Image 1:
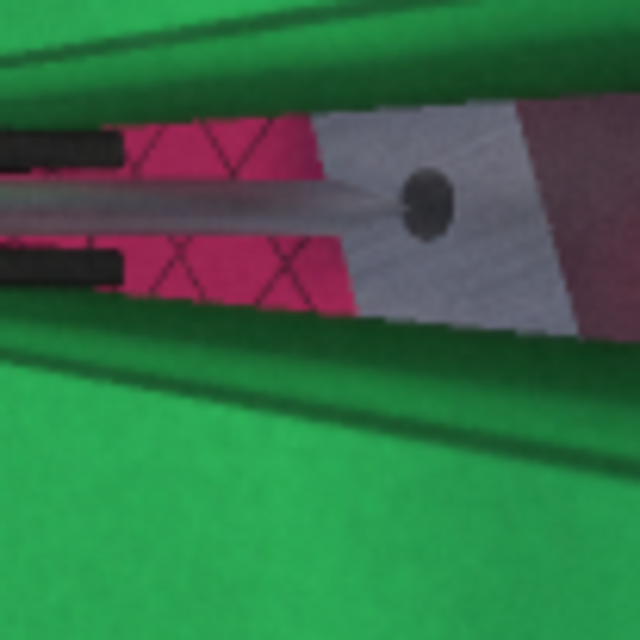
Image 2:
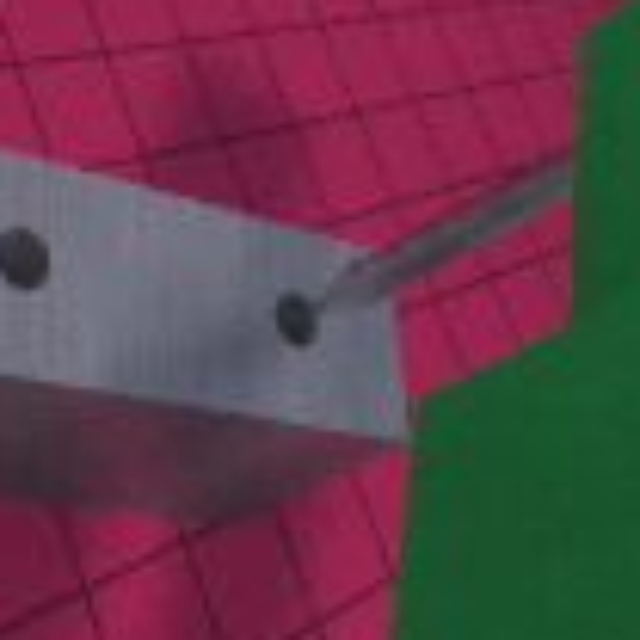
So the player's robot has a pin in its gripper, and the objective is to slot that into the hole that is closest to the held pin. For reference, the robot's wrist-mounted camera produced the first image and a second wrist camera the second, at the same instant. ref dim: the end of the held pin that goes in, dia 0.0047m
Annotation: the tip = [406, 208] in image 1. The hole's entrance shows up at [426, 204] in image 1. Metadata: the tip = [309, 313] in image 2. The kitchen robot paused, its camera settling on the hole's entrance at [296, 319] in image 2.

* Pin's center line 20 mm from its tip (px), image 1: [201, 207]
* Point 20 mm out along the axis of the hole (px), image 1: [223, 201]
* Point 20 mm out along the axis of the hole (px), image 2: [428, 247]
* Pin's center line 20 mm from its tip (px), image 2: [442, 239]
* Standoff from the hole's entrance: 2.5 mm
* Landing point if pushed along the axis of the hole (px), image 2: [293, 322]
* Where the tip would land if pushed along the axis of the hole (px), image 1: [431, 208]
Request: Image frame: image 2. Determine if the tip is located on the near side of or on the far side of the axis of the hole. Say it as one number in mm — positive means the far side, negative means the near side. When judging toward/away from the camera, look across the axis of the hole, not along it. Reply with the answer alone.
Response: -0.6
